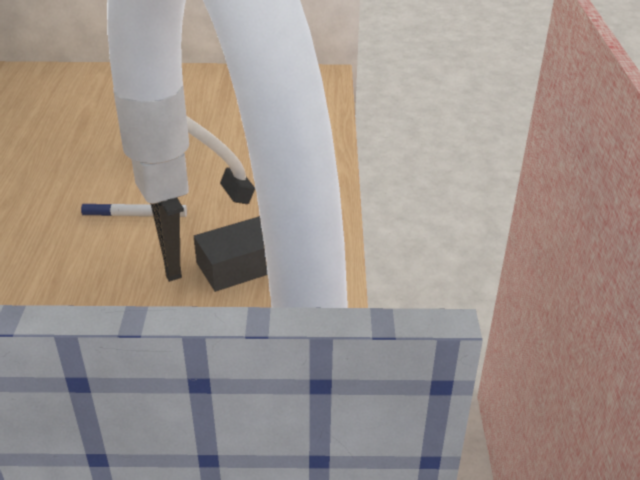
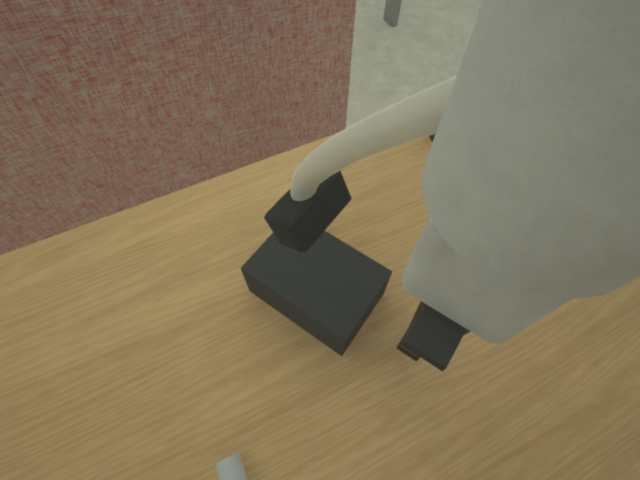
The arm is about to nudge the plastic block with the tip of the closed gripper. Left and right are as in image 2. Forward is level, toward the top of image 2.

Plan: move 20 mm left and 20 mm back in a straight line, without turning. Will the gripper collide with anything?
No.
